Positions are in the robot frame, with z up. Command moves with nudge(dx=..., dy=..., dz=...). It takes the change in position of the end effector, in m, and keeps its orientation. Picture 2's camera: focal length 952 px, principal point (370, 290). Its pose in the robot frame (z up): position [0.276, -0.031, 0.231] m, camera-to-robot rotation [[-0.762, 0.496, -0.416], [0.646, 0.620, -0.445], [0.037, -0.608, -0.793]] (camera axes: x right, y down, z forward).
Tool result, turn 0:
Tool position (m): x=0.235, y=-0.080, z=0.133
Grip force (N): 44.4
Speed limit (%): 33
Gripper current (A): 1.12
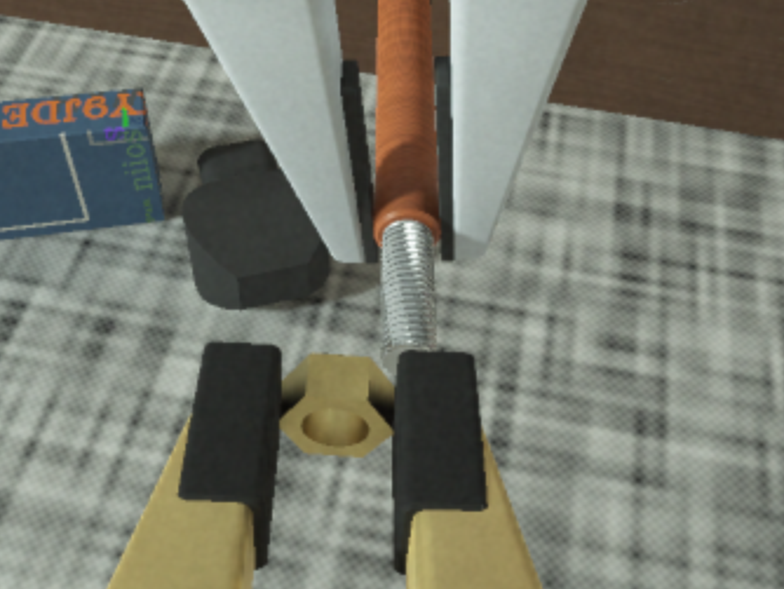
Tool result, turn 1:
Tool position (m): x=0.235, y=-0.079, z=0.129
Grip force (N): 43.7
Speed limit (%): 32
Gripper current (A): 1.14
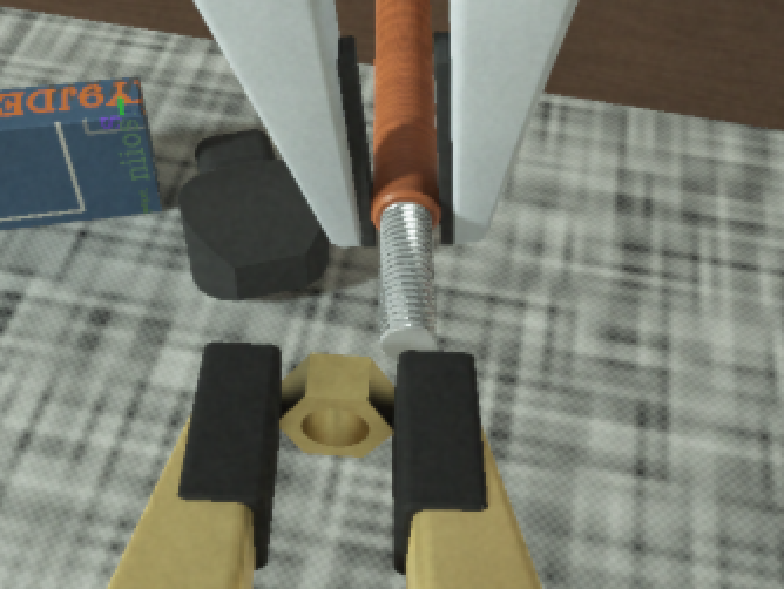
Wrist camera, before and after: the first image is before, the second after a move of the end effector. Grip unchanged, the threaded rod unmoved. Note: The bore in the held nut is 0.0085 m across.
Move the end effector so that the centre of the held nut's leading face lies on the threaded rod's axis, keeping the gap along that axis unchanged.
nudge(dx=-0.007, dy=0.006, dz=-0.002)
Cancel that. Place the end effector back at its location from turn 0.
nudge(dx=0.000, dy=-0.001, dz=0.004)
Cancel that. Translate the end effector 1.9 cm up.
nudge(dx=0.000, dy=0.000, dz=0.019)
